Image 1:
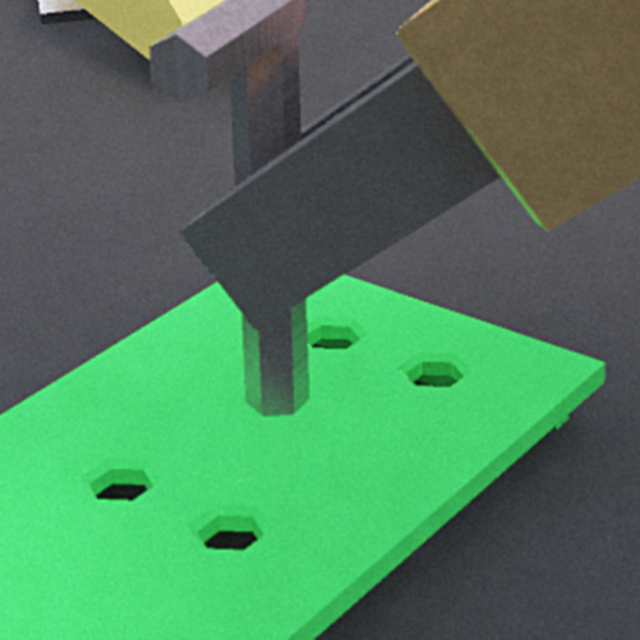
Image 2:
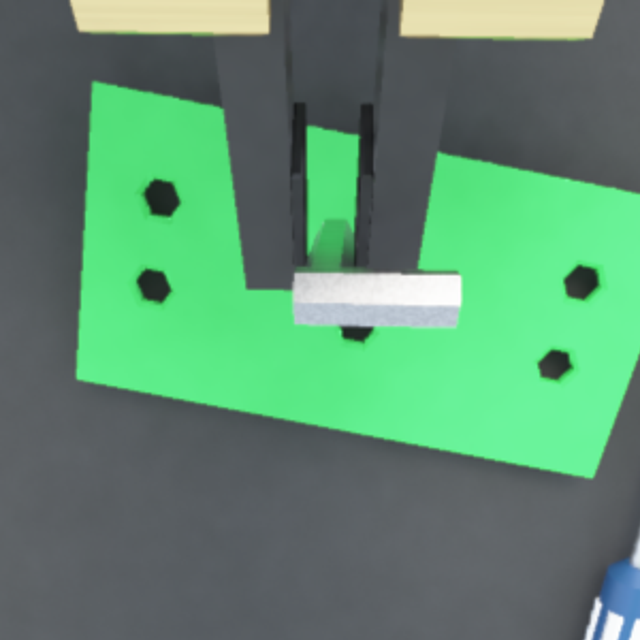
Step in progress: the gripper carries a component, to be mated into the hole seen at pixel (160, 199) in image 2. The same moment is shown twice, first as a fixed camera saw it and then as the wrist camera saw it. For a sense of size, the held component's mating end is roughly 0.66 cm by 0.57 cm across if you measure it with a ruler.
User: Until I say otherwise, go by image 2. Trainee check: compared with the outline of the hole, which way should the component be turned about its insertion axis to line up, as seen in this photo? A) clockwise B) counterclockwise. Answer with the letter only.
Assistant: A

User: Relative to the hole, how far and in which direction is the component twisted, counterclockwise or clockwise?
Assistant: It's twisted 10° counterclockwise.

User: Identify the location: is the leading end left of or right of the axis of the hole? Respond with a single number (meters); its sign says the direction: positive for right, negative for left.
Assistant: +0.0302

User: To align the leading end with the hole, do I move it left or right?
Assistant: left

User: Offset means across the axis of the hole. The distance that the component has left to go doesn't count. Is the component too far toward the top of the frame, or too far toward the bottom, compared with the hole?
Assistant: Too far toward the bottom

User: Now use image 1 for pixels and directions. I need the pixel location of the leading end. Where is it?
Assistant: (277, 403)

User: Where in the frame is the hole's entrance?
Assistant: (434, 369)

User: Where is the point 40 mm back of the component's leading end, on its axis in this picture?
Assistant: (263, 37)

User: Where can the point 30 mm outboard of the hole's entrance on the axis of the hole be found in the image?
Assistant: (434, 135)

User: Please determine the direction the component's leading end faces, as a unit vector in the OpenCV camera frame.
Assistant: [0.00, 0.91, 0.41]

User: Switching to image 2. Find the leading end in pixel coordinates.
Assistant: (335, 237)

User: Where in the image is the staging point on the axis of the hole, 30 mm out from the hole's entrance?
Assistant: (112, 224)

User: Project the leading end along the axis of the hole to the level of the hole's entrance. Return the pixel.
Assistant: (337, 226)

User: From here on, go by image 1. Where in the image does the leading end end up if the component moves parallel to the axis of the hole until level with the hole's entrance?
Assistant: (281, 500)
